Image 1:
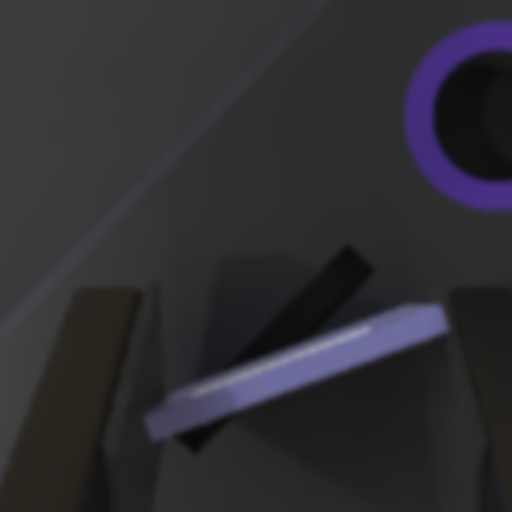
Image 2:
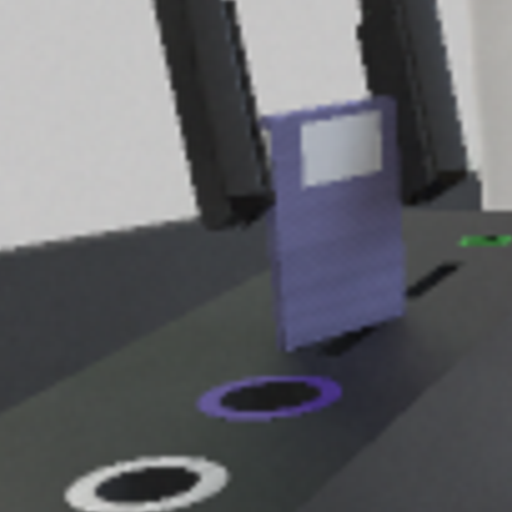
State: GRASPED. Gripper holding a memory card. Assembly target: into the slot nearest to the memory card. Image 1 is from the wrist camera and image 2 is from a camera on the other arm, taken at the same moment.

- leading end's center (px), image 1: (295, 357)
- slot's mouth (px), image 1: (271, 349)
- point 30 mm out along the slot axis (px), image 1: (271, 381)
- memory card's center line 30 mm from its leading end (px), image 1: (295, 372)
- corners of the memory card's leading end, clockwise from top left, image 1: (178, 389), (404, 305), (412, 325), (186, 409)
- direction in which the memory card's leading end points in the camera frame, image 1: [0.00, 0.00, 1.00]
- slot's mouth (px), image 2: (360, 331)
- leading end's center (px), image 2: (343, 331)
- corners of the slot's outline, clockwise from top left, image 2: (314, 354), (378, 309), (402, 309), (340, 355)
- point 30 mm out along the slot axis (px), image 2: (342, 119)
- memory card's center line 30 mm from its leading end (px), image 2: (331, 120)
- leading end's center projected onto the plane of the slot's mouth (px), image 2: (343, 332)
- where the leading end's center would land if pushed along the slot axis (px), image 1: (295, 357)
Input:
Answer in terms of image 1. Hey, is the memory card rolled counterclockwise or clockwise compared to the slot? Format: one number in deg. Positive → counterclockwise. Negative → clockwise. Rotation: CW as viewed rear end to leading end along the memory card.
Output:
-25
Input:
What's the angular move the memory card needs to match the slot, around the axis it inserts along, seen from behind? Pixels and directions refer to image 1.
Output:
25 degrees counterclockwise
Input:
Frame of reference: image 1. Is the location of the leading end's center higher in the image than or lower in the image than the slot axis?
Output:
lower
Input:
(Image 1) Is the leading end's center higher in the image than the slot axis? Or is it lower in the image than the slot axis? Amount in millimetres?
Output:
lower, 1 mm
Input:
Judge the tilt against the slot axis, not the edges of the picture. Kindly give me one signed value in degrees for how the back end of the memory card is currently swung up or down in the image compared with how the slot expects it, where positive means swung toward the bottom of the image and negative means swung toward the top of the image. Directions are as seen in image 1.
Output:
-3°
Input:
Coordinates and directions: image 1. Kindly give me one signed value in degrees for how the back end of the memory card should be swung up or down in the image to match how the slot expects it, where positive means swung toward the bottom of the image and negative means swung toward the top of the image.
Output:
+3°
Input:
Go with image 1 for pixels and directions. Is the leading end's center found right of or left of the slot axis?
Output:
right
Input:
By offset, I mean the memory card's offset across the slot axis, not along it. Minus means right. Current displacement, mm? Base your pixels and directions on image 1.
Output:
-2 mm
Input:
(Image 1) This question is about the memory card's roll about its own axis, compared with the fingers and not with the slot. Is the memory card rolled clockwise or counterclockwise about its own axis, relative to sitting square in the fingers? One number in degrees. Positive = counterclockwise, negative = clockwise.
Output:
21
